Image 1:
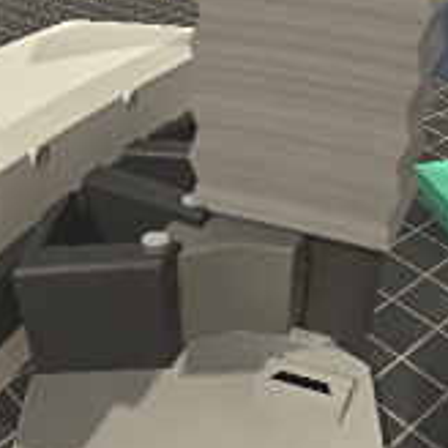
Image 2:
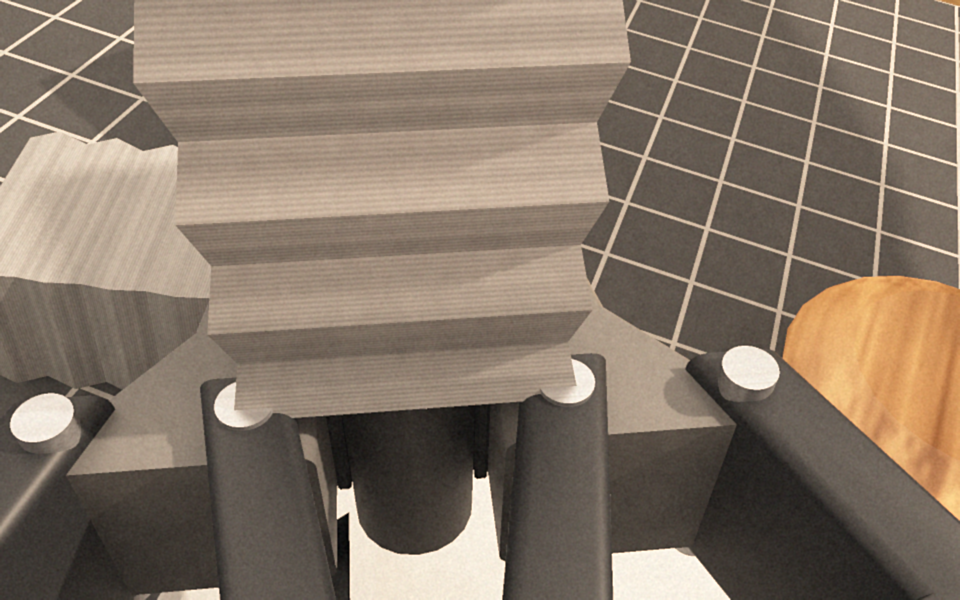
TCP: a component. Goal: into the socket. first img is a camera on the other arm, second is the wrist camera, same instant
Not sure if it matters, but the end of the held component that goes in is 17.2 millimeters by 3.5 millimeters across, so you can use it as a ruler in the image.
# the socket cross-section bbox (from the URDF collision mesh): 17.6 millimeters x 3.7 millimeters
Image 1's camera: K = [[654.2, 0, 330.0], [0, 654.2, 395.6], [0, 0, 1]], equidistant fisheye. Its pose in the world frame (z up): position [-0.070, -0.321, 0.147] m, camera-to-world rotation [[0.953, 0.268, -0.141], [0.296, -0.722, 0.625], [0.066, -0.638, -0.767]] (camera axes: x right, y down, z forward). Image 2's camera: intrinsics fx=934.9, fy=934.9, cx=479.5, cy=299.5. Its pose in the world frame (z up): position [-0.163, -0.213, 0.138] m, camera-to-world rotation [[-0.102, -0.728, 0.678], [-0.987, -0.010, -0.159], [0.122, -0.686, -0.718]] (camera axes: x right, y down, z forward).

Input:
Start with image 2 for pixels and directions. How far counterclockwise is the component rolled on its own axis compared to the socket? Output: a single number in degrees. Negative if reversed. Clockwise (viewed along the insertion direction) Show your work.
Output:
Across its leading end, its midline runs from [402, 465] to [422, 463]
Matched to the socket, that would run from [402, 465] to [422, 463]
So it's rolled about 0°
Final answer: 0
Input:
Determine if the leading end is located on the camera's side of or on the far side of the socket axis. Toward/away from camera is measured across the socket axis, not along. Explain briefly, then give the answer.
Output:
Image 2: leading end at [412, 464], socket at [336, 568]
Image 1: leading end at [295, 338], socket at [302, 381]
Let g be the gap along the axis, d the offset away from image 2's camera, and s the offset to the right in image 2
s ≈ 8.6 mm
In image 2 it looks 11.8 mm out along the axis: 0.46 g + 0.89 d - 0.06 s = 11.8
In image 1 it looks 9.5 mm out along the axis: 0.66 g - 0.28 d - 0.7 s = 9.5
Solving: g = 24.1 mm, d = 1.4 mm
Final answer: Far side
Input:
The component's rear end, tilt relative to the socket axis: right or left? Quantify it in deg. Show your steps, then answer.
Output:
Leading end at [412, 464]
50 mm back along its center line: [390, 116]
If it were straight, that would be at [455, 119]
The difference has a component of 65.3 px left
At about 12.42 px/mm, that's 65.3 / 12.42 = 5.3 mm
Its rear end leans asin(5.3 / 50) = 6° that way, so its leading end points right
Final answer: Left, 6°
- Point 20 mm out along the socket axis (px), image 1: [305, 326]
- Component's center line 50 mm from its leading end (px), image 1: [316, 126]
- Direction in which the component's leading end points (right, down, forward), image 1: [-0.10, 0.71, 0.70]
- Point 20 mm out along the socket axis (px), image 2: [338, 489]
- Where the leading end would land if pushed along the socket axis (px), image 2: [399, 562]
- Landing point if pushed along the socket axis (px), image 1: [293, 406]
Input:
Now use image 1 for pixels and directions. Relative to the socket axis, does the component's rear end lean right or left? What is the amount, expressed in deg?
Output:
Right, 2°
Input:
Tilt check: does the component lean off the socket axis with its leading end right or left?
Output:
Left
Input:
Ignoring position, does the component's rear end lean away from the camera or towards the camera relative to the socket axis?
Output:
Away
